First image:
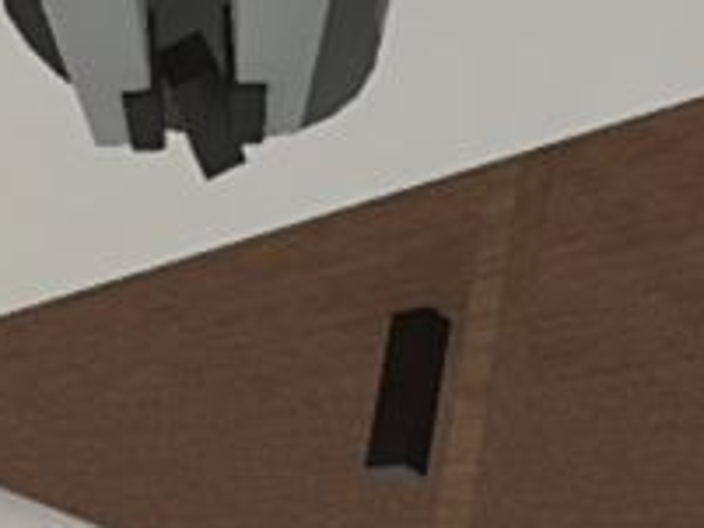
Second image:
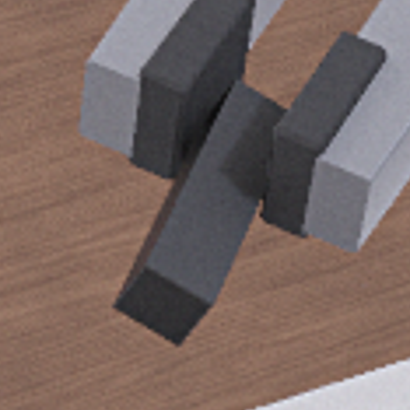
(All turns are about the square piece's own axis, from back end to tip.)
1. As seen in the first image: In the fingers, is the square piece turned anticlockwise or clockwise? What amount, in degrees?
20° anticlockwise
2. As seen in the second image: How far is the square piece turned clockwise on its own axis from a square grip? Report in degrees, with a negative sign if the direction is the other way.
20
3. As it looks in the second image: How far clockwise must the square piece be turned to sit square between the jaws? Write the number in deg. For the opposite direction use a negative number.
-20
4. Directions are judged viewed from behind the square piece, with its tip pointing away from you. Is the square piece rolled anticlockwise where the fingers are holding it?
yes
